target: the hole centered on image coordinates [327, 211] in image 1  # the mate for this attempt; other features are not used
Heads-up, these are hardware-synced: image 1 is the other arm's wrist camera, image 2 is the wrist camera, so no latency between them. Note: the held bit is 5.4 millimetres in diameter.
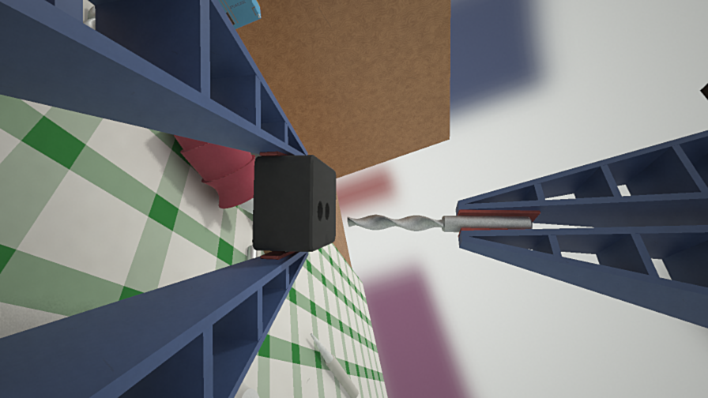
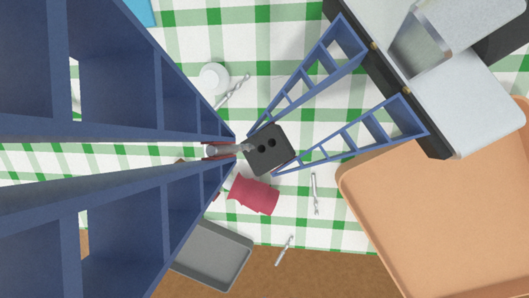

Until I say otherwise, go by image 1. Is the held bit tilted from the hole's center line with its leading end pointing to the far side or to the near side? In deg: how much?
far side, 3°
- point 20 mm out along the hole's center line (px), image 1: [386, 211]
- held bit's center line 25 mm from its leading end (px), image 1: [422, 223]
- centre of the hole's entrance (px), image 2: [261, 148]
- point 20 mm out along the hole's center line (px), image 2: [251, 150]

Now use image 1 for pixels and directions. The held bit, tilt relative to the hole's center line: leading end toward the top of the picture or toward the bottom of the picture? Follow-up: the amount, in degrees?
up, 1°
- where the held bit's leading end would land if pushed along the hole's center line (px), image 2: [254, 146]

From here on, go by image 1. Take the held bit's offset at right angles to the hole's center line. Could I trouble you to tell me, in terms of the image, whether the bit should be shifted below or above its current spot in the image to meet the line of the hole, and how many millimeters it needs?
Above, 3.5 mm
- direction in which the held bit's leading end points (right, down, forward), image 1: [-0.98, 0.00, 0.20]
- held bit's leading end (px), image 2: [251, 147]
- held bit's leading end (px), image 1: [348, 221]
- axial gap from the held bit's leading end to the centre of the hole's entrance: 6.7 mm
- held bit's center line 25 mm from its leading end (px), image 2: [238, 148]
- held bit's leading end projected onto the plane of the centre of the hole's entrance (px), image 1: [329, 221]
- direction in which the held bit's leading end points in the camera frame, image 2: [0.23, -0.03, 0.97]

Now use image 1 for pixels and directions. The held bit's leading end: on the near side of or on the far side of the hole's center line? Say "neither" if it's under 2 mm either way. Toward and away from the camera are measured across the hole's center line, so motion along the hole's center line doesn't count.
far side
